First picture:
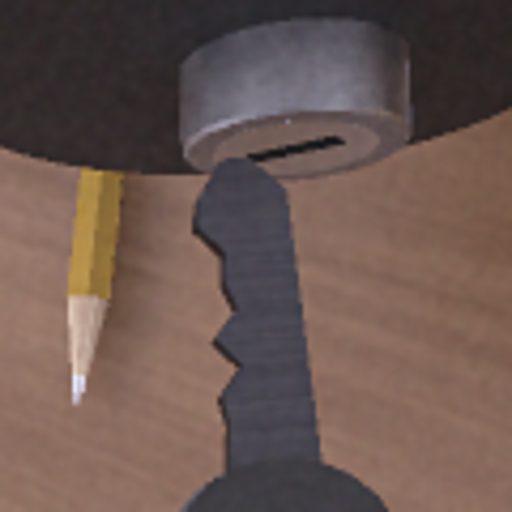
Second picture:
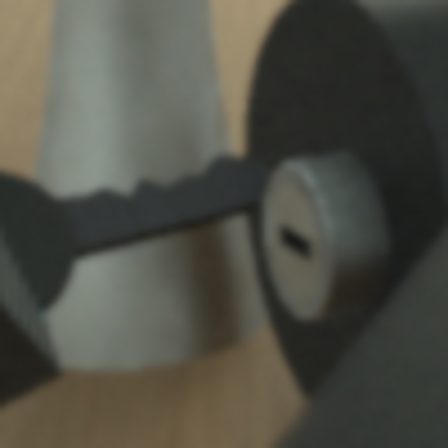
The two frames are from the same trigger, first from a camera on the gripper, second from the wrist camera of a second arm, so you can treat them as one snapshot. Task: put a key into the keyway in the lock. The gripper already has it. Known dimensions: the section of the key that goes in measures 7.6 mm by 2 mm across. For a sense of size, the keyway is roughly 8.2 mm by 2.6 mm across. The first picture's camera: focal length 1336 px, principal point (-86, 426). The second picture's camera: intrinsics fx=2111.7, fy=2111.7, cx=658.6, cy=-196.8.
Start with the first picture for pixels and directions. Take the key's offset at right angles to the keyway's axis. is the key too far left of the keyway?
yes
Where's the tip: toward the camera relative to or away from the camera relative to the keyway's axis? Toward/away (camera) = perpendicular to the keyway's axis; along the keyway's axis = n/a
toward
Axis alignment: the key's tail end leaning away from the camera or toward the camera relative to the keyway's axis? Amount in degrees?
away, 2°
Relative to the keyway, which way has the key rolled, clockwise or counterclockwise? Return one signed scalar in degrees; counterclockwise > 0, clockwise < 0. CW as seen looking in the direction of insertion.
-39
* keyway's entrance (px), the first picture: (294, 149)
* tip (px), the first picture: (232, 162)
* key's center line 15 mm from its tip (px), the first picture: (255, 344)
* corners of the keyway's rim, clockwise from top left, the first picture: (243, 155), (336, 134), (347, 142), (256, 162)
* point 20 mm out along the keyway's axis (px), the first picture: (303, 381)
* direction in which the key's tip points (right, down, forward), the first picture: [-0.09, -0.99, 0.12]
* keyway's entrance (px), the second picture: (295, 242)
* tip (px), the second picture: (265, 175)
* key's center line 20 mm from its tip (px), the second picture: (104, 217)
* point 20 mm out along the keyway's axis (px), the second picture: (131, 273)
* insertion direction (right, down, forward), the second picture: [0.82, -0.06, 0.57]
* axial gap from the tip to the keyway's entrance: 2.8 mm
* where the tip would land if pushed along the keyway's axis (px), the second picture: (287, 171)
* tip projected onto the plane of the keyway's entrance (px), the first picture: (231, 128)
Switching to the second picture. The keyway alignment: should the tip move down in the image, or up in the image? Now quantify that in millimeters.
down, 8.2 mm
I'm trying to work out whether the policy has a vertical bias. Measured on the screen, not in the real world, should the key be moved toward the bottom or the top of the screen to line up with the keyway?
Bottom
